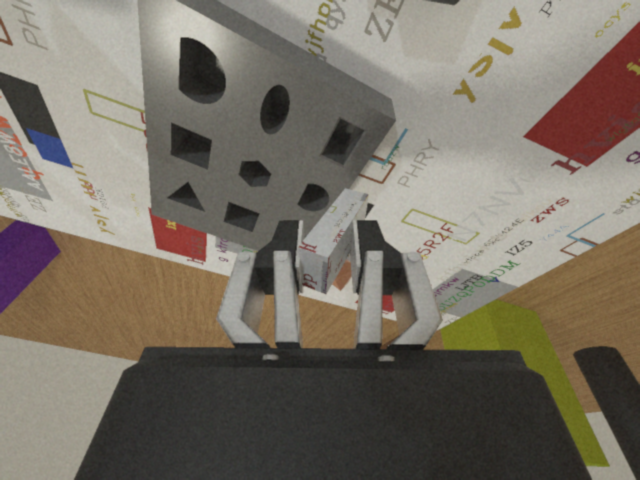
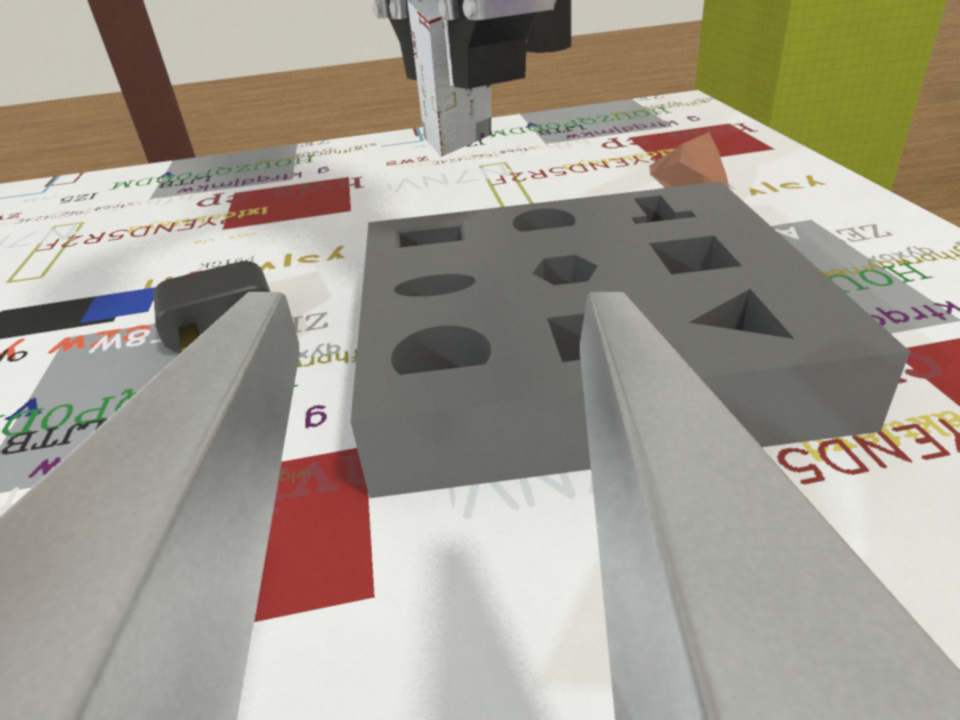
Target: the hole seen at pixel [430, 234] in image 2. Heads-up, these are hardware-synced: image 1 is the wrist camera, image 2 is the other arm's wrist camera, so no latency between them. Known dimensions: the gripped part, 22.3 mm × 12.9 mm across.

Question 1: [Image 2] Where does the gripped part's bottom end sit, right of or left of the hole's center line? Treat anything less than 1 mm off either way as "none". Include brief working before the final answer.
Tip at x=457, y=136, hole at x=430, y=234
Gap along the axis ≈ 30.6 mm
Pushed straight in, it lands at x=465, y=212
Its miss has a component of 37.4 px right
Scale that way ≈ 2.52 px/mm
Offset = 37.4 / 2.52 = 14.8 mm
Final answer: Right
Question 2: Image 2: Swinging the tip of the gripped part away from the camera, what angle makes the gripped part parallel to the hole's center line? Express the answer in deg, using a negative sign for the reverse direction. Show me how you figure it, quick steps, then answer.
If it were straight, the gripped part would be seen about 73° from end-on
It's seen about 52° from end-on
Its rear end leans 73 - 52 = 21° towards the camera, so its tip points away from the camera
Final answer: -21
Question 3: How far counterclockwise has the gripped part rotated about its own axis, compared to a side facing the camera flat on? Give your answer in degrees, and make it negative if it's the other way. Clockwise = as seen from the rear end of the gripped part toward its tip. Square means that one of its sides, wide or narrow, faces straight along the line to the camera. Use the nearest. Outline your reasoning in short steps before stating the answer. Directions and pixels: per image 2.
Across its tip, its midline runs from x=432, y=147 to x=482, y=126
Square to the camera, that would run from x=428, y=138 to x=487, y=135
So it's rolled about 29° counterclockwise
Final answer: 29
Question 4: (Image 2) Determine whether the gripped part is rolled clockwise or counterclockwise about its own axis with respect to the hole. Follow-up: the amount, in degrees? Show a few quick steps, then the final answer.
Across its tip, its midline runs from x=432, y=147 to x=482, y=126
Matched to the hole, that would run from x=428, y=139 to x=486, y=134
So it's rolled about 26° counterclockwise
Final answer: 26° counterclockwise
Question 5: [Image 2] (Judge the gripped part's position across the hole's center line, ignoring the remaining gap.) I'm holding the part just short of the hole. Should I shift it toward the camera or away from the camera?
I should shift it toward the camera.
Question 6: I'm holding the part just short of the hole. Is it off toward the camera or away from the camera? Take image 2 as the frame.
It's off away from the camera.
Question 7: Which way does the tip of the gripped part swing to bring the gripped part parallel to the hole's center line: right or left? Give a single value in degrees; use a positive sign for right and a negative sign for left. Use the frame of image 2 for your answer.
1
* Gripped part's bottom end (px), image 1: x=354, y=209
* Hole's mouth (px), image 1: x=342, y=144
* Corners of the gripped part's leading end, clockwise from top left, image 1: x=345, y=188, x=368, y=193, x=363, y=228, x=342, y=222
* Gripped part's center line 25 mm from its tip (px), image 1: x=337, y=234
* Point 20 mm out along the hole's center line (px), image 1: x=340, y=163
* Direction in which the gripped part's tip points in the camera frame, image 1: [0.42, -0.58, 0.70]
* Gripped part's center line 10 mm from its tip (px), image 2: x=456, y=114
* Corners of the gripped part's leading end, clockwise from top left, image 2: x=424, y=138, x=473, y=117, x=491, y=135, x=441, y=157
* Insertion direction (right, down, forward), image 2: [0.08, 0.81, 0.58]
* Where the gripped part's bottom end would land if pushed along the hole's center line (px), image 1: x=355, y=176
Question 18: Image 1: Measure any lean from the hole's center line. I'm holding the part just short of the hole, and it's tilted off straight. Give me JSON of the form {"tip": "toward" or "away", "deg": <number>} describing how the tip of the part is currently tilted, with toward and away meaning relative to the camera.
{"tip": "away", "deg": 9}
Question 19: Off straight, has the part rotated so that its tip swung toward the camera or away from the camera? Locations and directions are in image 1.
Away from the camera
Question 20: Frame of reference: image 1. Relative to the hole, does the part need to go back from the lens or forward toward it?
Forward toward the lens, 21.3 mm.
